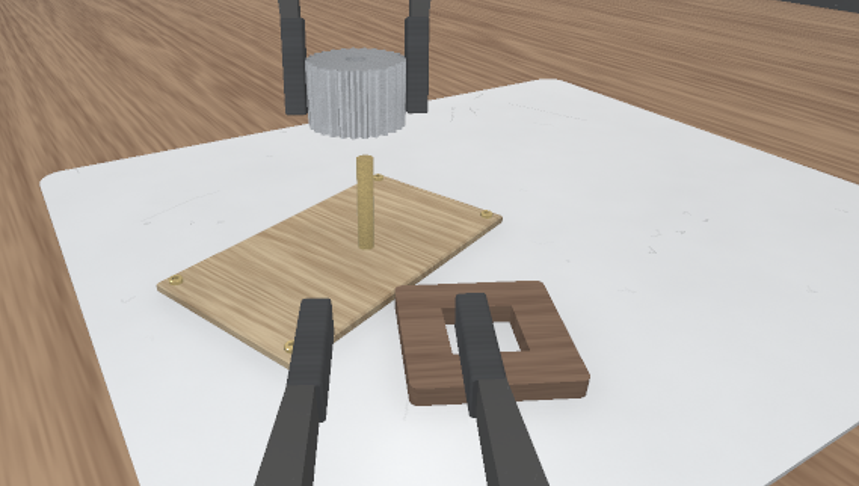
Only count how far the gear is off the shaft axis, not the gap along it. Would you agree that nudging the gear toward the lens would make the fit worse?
Yes

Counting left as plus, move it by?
-2.7 mm

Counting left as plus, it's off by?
2.7 mm
